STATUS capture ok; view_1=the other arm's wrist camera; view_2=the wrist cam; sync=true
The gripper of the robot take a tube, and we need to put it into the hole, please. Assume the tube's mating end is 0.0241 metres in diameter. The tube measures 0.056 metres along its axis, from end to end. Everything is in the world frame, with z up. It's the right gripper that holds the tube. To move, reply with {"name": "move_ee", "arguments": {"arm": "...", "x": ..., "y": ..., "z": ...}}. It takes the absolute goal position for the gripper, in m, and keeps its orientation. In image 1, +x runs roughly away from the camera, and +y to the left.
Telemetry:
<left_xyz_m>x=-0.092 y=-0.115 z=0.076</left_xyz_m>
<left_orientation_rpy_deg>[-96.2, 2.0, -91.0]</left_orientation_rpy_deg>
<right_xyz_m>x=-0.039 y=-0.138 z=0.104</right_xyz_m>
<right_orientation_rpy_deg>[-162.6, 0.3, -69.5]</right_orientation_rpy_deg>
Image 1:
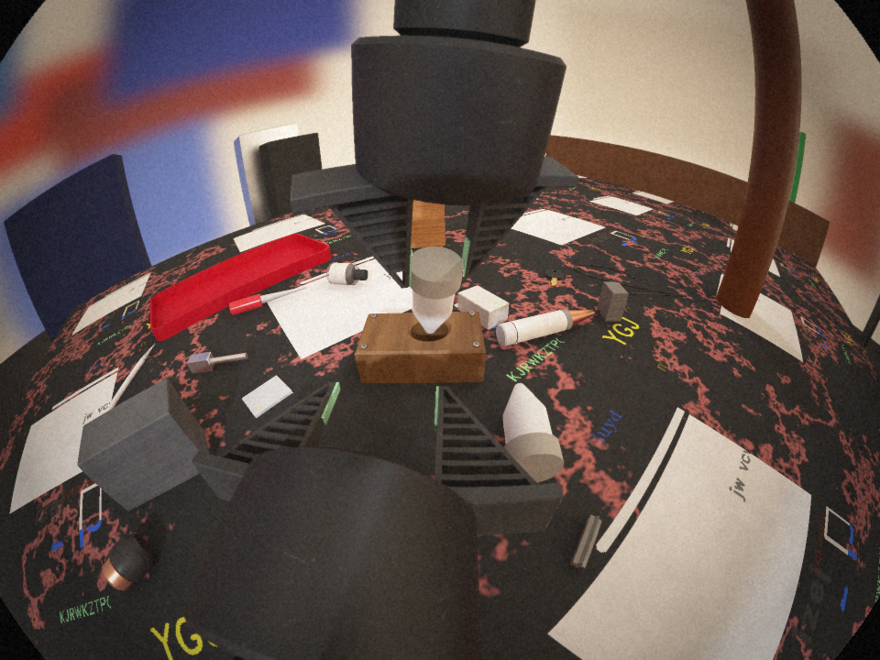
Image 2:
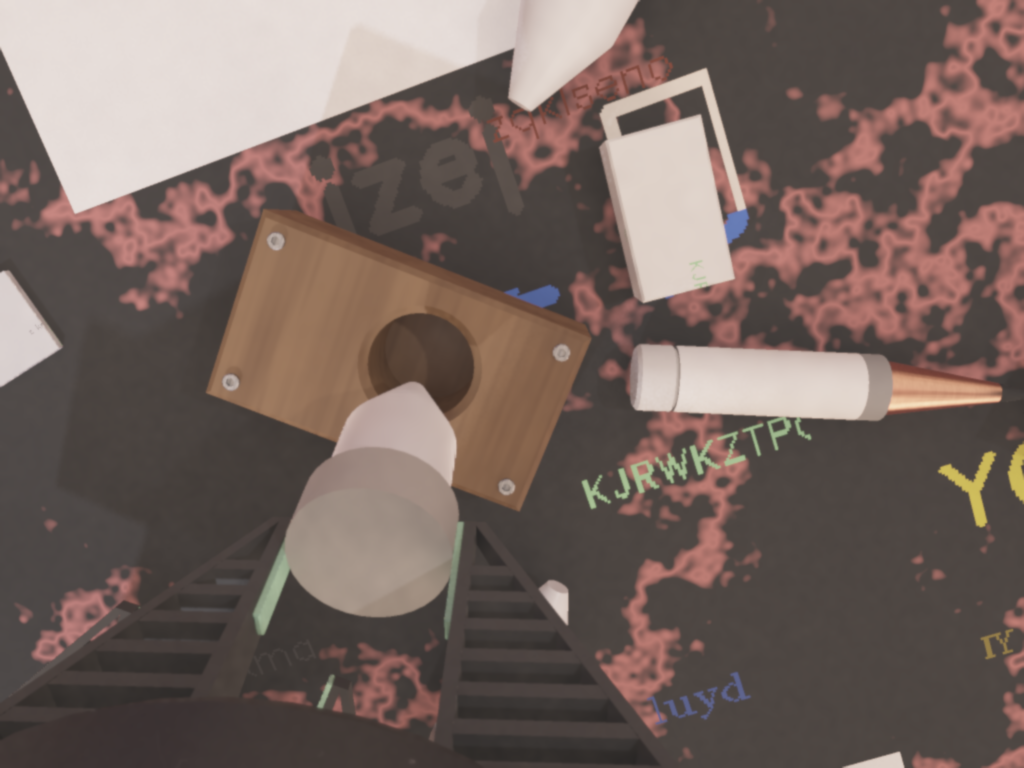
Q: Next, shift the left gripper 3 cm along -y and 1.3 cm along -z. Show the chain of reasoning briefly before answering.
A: Now at x=-0.092 y=-0.115 z=0.076
Move by x=0.000 y=-0.030 z=-0.013
x: -0.092 + 0.000 = -0.092
y: -0.115 - 0.030 = -0.145
z: 0.076 - 0.013 = 0.063
=> {"name": "move_ee", "arguments": {"arm": "left", "x": -0.092, "y": -0.145, "z": 0.063}}
